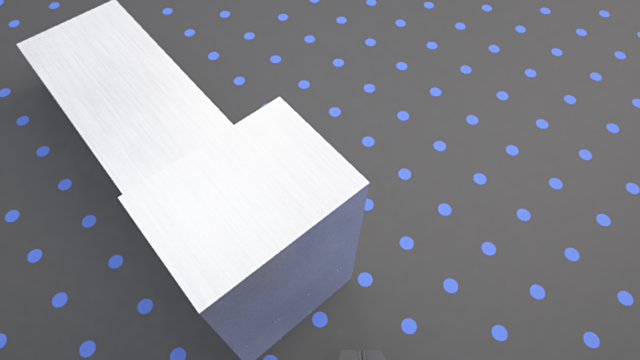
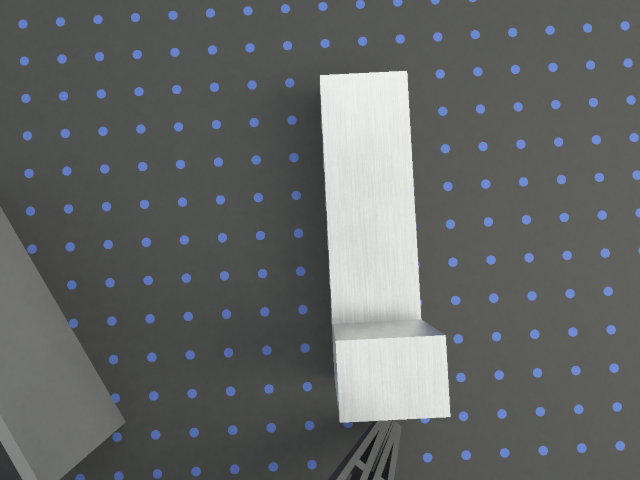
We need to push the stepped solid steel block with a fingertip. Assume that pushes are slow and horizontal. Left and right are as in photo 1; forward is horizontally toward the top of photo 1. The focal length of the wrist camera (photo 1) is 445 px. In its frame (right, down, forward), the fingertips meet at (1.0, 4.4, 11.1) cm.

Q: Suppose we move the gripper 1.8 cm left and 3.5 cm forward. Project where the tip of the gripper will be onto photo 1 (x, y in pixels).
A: (292, 229)

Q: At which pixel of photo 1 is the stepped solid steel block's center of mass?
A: (189, 169)

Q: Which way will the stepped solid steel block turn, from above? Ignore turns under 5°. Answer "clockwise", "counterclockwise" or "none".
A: counterclockwise
